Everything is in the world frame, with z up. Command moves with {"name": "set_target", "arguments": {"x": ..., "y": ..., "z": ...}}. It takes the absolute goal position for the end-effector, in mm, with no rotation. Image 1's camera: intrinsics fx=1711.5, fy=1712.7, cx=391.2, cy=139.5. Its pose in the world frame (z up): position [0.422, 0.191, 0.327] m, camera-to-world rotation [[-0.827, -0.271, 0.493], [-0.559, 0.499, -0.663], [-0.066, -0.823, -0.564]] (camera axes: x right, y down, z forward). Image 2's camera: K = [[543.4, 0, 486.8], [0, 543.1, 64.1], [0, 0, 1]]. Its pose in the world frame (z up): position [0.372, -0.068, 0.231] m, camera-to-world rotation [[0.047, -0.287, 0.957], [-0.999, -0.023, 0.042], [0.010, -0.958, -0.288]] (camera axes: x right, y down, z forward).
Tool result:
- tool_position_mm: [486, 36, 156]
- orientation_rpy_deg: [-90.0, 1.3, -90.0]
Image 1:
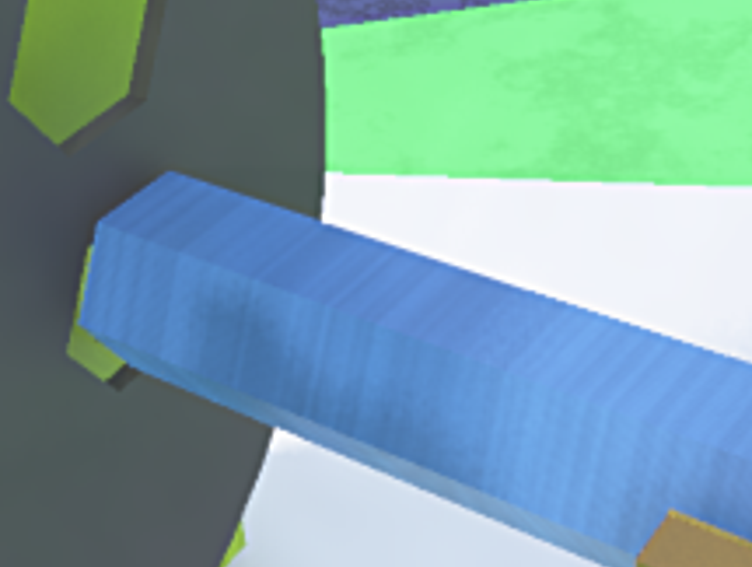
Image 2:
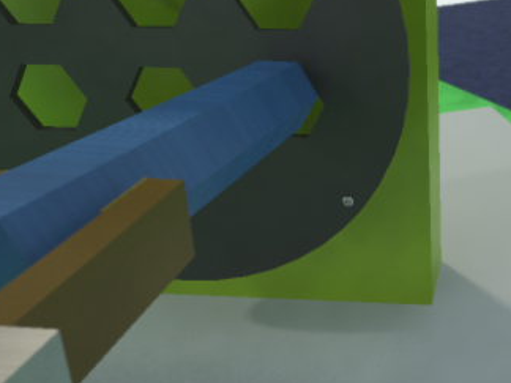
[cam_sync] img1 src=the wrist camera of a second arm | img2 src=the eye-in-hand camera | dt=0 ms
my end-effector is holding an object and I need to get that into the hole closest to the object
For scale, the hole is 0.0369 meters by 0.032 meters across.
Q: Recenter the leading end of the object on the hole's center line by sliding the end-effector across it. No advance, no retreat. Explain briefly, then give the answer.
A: Now at [486, 36, 156]
Move by [0, 0, -6]
x: 486 + 0 = 486
y: 36 + 0 = 36
z: 156 - 6 = 150
Answer: {"name": "set_target", "arguments": {"x": 486, "y": 36, "z": 150}}
